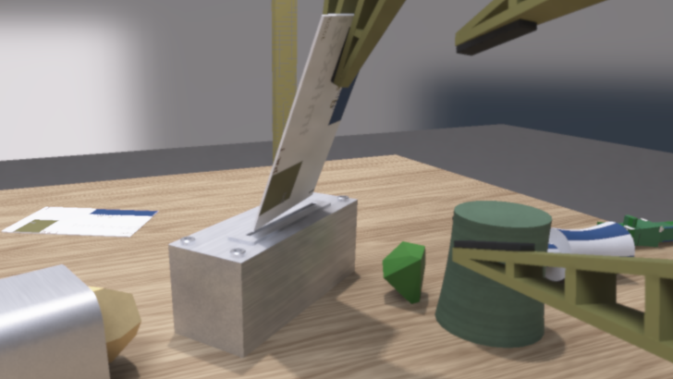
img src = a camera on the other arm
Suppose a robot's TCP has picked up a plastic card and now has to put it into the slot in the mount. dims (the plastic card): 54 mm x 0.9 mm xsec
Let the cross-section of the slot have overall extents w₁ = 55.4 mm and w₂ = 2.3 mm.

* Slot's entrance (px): (284, 217)
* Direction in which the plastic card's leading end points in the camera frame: [-0.29, 0.82, 0.49]
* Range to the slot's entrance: 23.9 cm
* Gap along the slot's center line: 2.8 mm
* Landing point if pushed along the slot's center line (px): (284, 217)
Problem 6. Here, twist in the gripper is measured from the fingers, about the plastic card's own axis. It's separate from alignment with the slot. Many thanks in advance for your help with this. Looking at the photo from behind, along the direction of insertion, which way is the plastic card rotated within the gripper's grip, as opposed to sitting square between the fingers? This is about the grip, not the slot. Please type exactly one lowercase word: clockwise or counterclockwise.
counterclockwise
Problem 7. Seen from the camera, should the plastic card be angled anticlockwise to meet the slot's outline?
No
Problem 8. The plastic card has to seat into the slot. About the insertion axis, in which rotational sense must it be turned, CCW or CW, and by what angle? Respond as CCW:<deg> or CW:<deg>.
CW:4
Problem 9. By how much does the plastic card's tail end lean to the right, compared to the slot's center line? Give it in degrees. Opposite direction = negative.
+17
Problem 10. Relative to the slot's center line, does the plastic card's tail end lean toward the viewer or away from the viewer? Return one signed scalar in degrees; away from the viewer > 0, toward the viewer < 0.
-13
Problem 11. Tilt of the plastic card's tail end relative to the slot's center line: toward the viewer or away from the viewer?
Toward
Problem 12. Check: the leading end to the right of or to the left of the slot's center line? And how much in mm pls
0.2 mm right
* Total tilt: 21°
